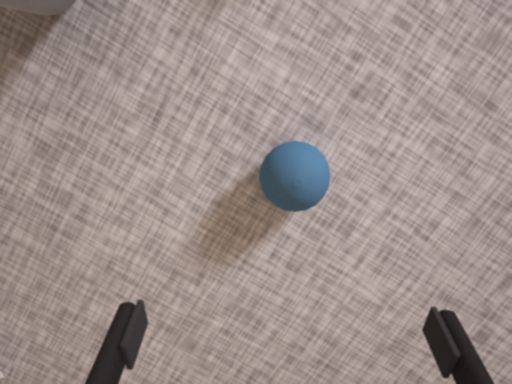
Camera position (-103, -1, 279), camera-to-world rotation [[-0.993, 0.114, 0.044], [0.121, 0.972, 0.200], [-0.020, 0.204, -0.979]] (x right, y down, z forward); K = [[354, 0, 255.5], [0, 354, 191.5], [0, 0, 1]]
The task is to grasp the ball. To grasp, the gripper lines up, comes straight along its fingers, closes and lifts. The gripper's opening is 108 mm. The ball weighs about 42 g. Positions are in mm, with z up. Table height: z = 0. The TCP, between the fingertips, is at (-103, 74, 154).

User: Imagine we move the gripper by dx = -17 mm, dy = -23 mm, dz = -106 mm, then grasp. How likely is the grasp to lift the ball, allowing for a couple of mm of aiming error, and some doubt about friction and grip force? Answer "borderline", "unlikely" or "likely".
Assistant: unlikely

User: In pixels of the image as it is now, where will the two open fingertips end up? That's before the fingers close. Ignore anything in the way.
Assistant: (216, 192) and (378, 195)

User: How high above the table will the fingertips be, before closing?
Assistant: 48 mm

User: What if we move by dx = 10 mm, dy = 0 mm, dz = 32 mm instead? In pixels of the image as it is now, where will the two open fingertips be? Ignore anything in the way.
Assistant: (78, 371) and (440, 381)

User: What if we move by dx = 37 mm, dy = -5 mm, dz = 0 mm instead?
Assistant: (51, 308) and (328, 315)

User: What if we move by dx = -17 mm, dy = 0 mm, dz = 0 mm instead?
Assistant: (188, 306) and (469, 313)

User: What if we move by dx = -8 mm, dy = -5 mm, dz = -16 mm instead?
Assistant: (173, 278) and (426, 284)
